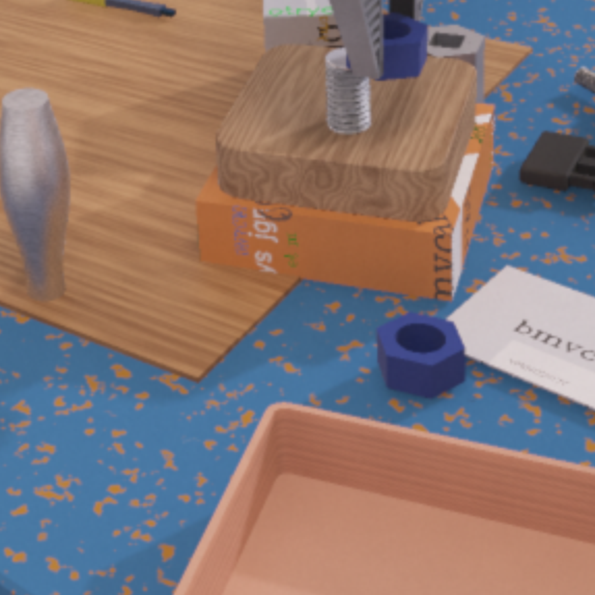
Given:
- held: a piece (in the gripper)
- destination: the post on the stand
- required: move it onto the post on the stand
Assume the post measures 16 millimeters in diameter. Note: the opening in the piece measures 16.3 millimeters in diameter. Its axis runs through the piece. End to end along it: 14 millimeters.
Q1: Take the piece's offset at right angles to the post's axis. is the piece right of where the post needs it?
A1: yes
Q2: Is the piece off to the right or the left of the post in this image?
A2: The right
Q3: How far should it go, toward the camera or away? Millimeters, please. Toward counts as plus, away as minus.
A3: -7 mm
